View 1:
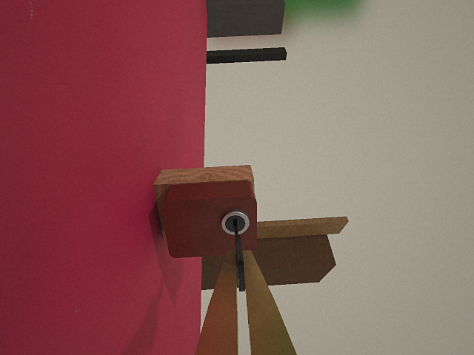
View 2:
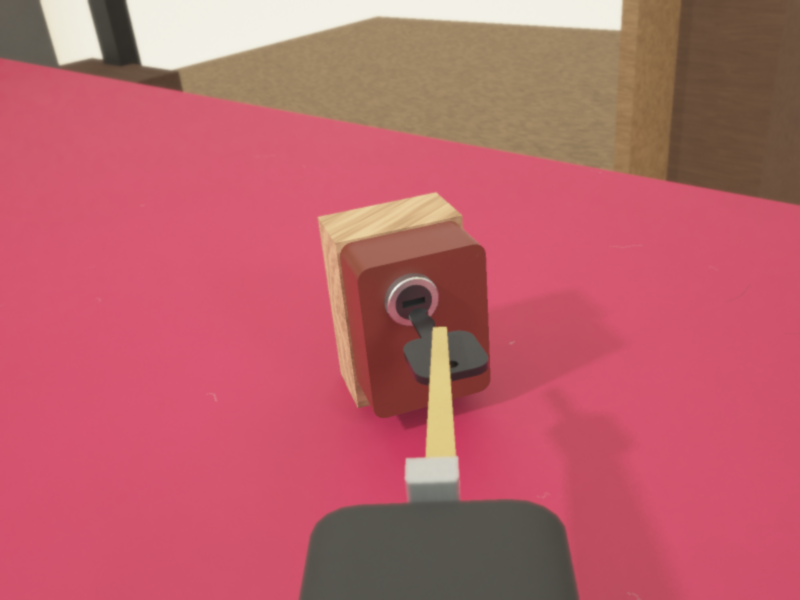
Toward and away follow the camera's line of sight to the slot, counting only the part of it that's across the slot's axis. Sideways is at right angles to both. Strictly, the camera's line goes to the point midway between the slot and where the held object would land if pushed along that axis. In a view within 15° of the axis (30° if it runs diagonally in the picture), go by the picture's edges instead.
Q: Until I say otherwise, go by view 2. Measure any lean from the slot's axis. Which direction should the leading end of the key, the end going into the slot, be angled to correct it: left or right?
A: left
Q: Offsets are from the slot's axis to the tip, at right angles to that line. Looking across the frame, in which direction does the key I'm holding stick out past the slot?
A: To the left.
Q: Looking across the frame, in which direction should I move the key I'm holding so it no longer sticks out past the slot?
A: To the right.
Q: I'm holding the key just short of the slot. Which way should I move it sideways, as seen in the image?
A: Right.
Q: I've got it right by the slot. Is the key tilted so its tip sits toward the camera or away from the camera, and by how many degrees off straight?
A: Tip away from the camera, 3°
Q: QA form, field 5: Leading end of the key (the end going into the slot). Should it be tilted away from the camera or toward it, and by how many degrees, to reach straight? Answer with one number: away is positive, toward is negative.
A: -3°
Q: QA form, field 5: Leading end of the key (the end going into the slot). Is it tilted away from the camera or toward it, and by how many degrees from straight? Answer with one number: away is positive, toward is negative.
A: 3°
